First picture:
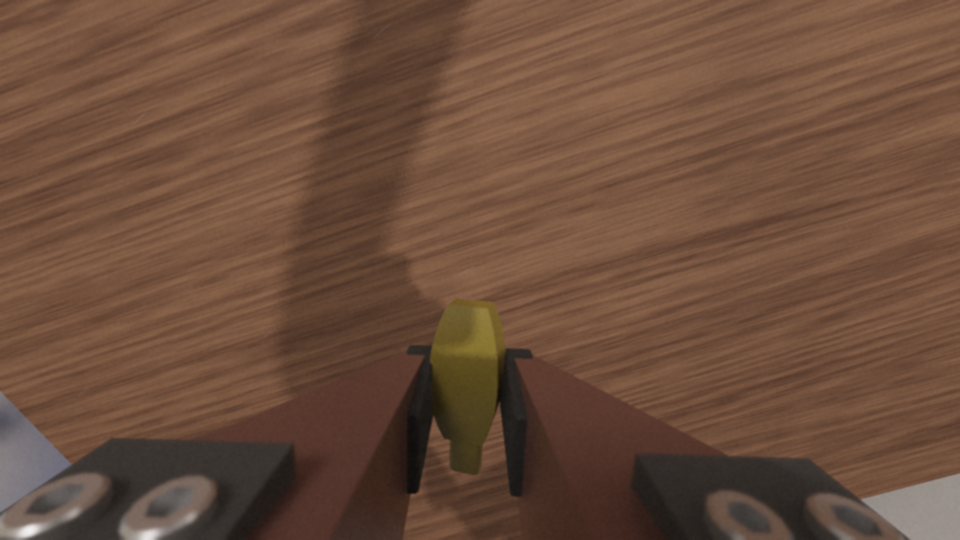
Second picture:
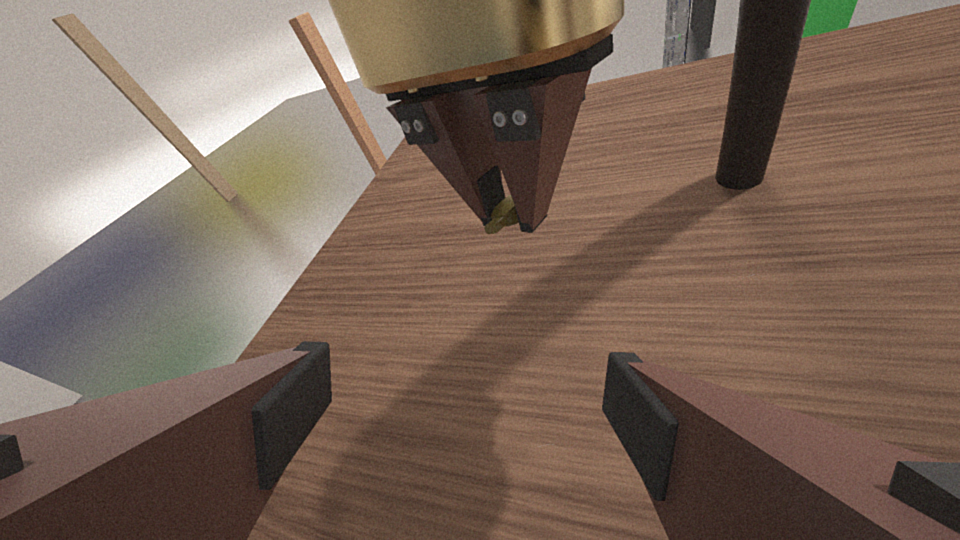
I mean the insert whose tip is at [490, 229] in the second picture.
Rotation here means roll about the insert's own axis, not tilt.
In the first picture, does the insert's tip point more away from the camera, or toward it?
away
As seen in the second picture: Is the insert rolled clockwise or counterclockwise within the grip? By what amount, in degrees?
14 degrees counterclockwise
